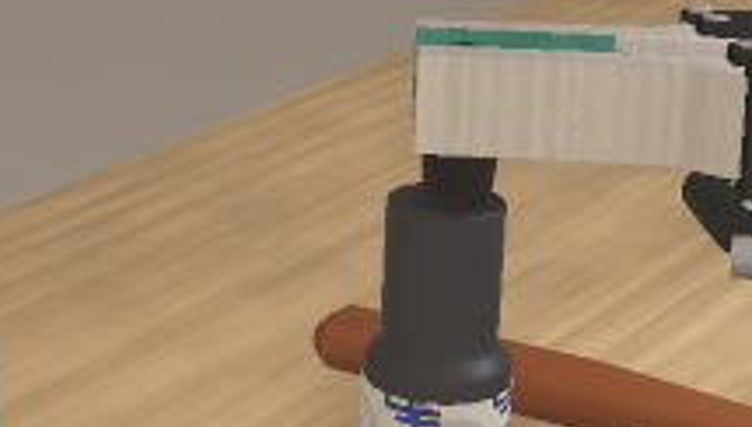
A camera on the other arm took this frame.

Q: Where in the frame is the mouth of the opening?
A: x=446, y=199
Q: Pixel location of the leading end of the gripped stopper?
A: x=457, y=183
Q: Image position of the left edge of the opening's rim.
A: x=403, y=196
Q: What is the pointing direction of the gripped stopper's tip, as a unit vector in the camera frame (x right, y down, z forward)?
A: [-0.04, 0.93, 0.36]
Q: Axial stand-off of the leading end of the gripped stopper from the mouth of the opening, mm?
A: 1.1 mm
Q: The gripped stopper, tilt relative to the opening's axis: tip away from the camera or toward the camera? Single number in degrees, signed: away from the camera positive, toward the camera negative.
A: 8
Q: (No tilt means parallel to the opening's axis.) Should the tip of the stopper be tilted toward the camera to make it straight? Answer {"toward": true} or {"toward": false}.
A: {"toward": true}
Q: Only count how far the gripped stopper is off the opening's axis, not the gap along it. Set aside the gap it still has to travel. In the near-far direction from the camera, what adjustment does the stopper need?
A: Move it nearer the camera.
